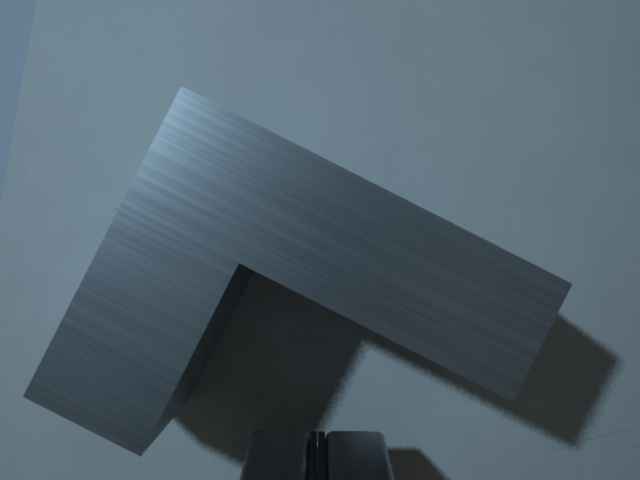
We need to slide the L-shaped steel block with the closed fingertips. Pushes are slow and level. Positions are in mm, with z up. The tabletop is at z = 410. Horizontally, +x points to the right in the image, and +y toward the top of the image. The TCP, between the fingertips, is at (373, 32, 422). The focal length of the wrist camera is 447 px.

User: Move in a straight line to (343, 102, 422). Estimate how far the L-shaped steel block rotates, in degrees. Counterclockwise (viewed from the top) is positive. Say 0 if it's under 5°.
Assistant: -36

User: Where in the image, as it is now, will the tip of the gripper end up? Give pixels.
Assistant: (184, 168)

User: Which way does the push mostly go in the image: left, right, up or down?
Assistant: up

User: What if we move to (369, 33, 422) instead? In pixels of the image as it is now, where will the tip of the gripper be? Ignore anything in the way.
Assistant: (300, 471)
